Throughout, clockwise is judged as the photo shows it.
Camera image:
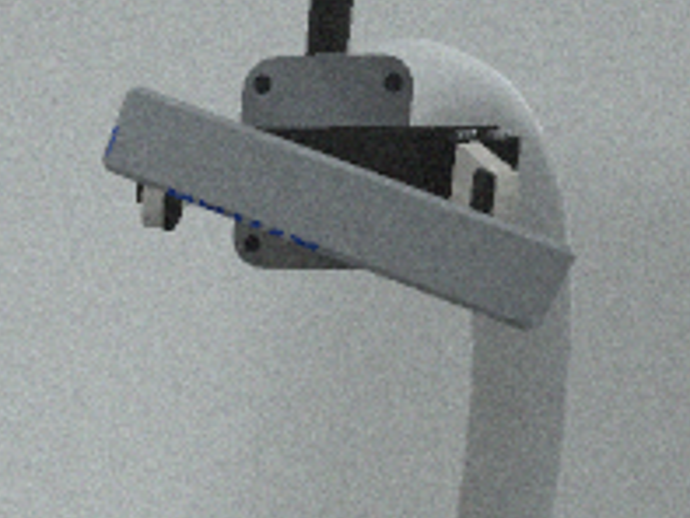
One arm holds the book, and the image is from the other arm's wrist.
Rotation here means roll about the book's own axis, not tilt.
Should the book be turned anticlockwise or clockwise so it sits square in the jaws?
anticlockwise
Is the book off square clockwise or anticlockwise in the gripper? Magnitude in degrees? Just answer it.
clockwise, 20°
